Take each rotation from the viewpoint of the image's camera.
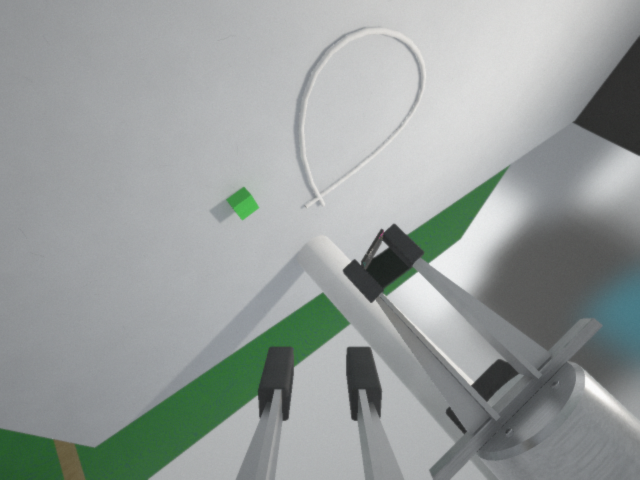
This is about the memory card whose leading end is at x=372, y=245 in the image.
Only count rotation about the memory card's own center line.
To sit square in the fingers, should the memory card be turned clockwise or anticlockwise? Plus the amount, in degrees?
16 degrees clockwise
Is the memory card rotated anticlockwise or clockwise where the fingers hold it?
anticlockwise
